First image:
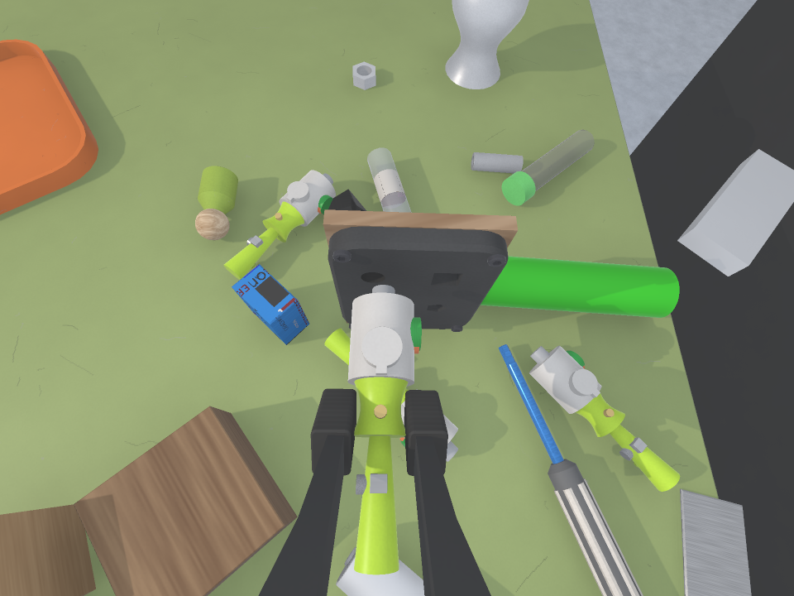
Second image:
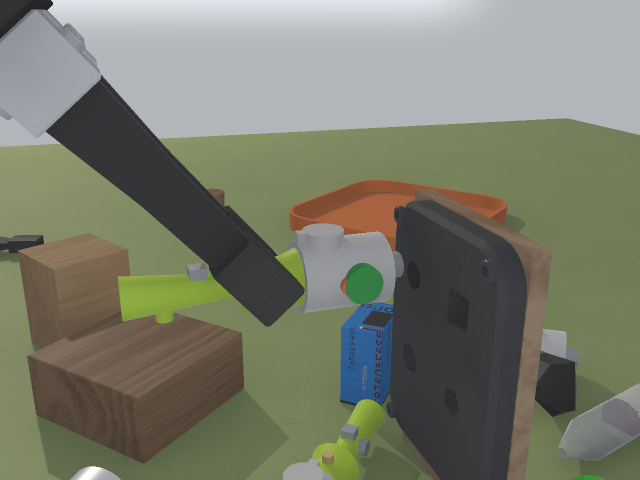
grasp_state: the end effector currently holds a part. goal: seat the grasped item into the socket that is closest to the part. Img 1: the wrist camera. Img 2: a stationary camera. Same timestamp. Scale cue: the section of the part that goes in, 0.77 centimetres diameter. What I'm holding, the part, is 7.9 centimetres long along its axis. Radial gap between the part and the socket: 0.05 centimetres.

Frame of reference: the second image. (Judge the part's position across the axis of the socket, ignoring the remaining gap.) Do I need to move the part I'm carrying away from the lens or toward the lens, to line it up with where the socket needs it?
I need to move it away from the lens.
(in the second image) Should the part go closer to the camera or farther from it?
Farther
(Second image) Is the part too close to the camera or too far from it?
Too close
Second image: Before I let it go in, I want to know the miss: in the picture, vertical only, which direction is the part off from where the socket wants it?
Up
